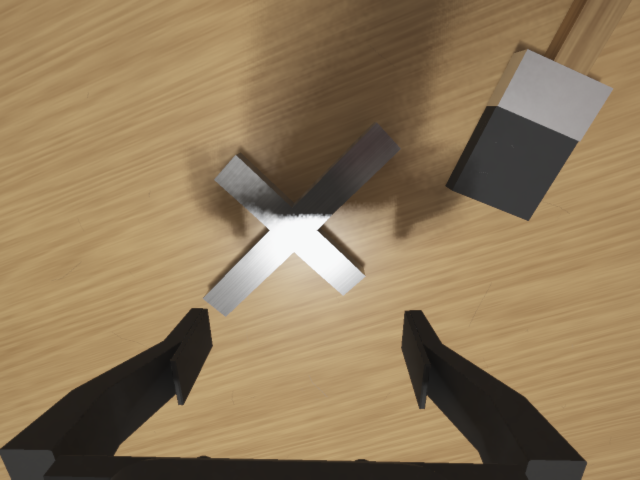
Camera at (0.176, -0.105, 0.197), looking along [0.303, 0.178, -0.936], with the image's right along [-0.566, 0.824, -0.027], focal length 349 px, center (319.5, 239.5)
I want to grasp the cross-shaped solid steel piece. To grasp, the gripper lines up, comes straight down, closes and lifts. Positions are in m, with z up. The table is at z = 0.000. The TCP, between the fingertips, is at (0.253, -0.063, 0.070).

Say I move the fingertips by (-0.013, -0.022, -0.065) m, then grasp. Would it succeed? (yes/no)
yes

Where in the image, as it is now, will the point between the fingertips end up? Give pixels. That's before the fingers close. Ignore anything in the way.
(294, 227)

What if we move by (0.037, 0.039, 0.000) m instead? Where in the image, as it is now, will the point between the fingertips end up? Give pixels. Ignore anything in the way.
(331, 421)

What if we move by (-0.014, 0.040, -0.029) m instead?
(390, 314)

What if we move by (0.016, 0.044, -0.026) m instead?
(361, 361)

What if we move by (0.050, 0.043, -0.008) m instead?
(322, 428)

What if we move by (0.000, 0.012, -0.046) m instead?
(328, 290)

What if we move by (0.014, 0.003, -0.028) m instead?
(300, 318)

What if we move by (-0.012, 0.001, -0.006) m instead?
(324, 302)
